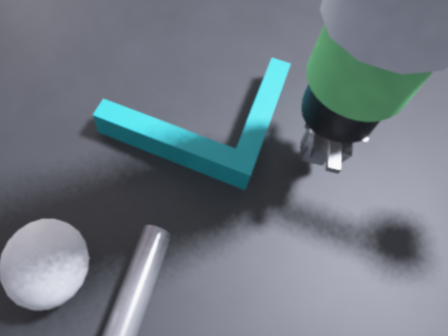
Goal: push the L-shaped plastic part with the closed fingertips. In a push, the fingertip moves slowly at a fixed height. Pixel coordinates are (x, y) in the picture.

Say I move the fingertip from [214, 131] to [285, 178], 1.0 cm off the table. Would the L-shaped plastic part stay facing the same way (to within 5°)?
Yes.
